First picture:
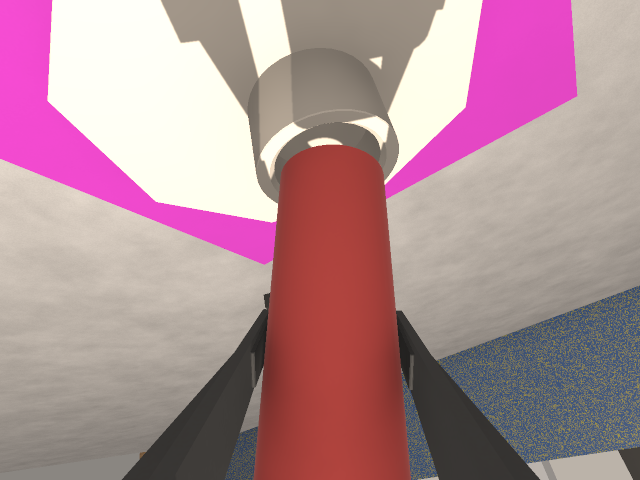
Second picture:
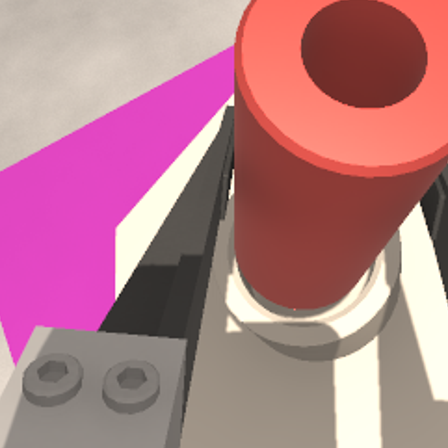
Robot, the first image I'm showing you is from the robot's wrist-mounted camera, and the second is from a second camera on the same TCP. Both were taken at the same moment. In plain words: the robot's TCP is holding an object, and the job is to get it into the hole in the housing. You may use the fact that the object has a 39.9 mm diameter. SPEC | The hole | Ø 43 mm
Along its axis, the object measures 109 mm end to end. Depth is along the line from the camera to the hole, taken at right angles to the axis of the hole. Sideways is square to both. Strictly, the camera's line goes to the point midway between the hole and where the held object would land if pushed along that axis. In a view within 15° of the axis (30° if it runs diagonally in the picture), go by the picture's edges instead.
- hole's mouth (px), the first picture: (329, 168)
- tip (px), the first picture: (332, 181)
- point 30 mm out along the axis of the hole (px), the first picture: (346, 231)
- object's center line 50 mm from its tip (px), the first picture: (331, 304)
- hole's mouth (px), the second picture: (304, 245)
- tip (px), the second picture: (302, 238)
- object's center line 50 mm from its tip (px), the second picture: (321, 180)
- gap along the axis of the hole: 7 mm
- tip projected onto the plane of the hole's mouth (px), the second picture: (305, 245)
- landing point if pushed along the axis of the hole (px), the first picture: (328, 168)

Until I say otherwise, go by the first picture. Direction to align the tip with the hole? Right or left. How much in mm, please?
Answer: 0 mm

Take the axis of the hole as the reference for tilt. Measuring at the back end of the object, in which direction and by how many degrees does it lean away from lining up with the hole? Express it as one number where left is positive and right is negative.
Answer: +12°
